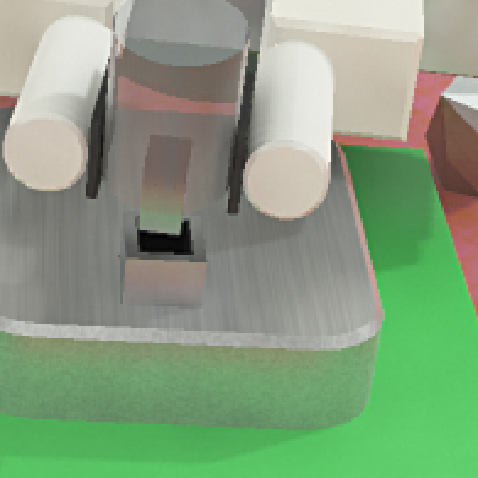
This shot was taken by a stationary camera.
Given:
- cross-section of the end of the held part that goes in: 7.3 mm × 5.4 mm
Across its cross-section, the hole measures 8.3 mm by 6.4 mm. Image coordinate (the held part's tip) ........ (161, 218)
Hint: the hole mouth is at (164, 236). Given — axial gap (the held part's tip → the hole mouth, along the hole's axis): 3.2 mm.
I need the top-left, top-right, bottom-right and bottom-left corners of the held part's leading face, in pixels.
(144, 200), (185, 205), (180, 235), (137, 230)
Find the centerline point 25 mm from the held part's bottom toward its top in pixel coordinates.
(179, 41)
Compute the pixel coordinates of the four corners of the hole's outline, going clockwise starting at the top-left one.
(138, 218), (187, 221), (190, 253), (140, 251)
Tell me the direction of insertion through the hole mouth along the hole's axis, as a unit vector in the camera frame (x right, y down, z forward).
[-0.08, 0.79, 0.61]
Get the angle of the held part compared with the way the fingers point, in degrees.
94.5 degrees
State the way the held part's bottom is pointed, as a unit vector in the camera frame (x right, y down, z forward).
[-0.08, 0.76, 0.64]
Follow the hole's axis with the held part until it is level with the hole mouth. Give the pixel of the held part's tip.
(159, 239)
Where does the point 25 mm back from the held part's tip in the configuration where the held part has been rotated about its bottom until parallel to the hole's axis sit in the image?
(179, 37)
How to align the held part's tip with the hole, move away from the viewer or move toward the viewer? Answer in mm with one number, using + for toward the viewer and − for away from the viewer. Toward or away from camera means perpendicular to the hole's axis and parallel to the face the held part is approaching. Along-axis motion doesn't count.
-0.9
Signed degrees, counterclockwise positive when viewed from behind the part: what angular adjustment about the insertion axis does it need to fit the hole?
+8.1
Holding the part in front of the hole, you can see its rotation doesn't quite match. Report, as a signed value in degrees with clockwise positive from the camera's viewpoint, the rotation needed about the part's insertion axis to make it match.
-8.1 degrees
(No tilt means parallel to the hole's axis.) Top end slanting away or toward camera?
toward
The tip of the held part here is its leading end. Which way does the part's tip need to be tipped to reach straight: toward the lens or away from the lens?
Toward the lens, by 2.4°.
